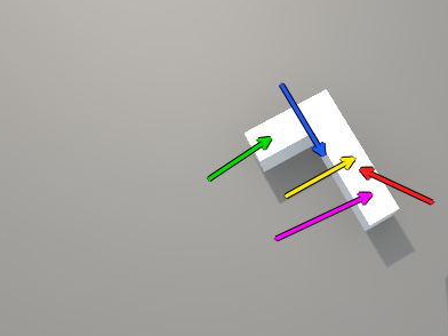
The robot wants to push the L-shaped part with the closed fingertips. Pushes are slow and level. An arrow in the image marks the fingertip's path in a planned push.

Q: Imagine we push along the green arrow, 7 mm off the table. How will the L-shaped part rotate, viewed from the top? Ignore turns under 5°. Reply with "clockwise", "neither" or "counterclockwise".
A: clockwise
